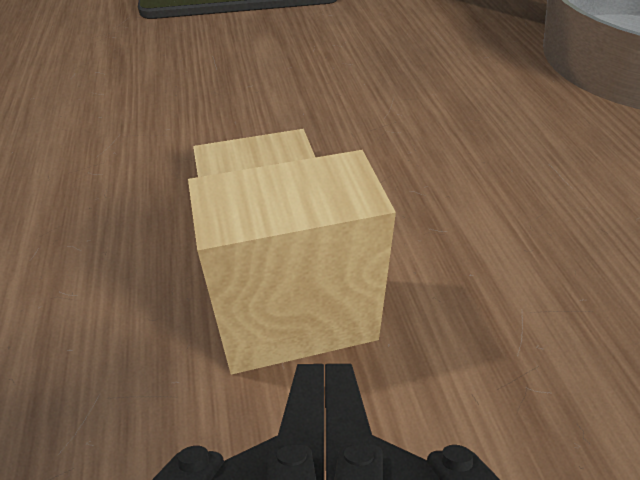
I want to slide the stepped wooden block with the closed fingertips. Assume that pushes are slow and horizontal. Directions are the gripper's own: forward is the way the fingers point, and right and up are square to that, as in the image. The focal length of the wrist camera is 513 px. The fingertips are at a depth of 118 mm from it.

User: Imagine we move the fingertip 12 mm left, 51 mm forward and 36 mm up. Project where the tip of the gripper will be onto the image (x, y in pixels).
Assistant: [283, 205]

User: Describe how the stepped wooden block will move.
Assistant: It slides along with almost no turn.

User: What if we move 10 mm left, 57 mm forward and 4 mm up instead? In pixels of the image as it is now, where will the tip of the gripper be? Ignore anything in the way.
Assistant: [295, 298]

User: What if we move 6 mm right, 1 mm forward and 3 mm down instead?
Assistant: [351, 399]

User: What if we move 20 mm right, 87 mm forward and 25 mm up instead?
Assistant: [375, 221]

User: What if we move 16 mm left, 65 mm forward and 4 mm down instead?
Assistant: [278, 310]

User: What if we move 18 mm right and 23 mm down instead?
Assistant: [400, 475]

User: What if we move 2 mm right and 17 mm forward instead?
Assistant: [332, 356]
